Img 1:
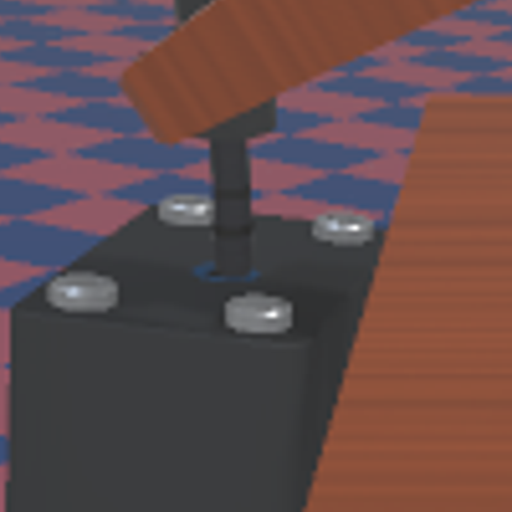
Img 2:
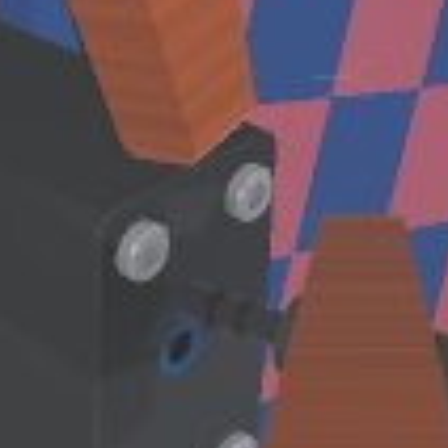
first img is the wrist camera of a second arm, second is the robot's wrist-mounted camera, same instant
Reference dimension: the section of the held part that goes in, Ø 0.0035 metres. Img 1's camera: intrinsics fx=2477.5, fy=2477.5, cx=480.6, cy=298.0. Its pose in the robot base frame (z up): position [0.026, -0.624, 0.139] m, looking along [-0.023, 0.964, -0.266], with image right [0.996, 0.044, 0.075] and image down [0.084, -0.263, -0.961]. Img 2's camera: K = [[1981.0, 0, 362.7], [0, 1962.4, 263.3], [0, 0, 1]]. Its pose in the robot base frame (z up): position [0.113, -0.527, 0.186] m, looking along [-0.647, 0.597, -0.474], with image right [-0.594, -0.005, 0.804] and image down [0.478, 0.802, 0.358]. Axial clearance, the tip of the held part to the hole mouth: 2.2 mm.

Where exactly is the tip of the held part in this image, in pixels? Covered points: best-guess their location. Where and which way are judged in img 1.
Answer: (234, 275)
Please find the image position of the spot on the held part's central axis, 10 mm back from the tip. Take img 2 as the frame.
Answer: (263, 323)
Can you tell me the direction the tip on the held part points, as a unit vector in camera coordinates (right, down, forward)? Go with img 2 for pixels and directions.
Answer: [-0.84, -0.25, 0.48]
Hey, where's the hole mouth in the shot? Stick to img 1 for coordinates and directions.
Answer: (225, 272)
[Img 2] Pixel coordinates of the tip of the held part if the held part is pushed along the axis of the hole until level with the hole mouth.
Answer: (163, 289)
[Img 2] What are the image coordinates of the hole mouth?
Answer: (181, 346)
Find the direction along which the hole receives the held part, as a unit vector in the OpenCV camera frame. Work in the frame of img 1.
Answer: [-0.08, 0.96, 0.27]
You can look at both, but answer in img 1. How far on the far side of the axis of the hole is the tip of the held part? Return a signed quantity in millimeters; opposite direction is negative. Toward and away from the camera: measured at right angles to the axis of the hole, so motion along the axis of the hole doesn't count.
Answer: -8.9
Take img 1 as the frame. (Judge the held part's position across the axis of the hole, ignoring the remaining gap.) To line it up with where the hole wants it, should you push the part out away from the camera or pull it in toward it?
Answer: Push out
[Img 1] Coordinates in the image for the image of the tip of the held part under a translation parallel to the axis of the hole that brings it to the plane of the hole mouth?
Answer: (233, 298)
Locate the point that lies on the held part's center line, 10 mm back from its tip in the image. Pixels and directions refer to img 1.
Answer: (230, 170)
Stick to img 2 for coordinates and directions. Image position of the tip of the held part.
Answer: (180, 297)
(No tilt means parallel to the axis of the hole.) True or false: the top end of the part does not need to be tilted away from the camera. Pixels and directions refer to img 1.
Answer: False
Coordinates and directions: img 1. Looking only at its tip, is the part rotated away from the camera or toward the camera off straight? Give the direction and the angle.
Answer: Away from the camera, 5°
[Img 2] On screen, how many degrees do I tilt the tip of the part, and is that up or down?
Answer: 7°, up
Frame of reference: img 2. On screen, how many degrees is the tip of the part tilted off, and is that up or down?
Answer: 7°, down
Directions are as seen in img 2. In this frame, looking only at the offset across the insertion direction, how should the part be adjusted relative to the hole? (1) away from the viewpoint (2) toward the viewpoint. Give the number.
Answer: 1
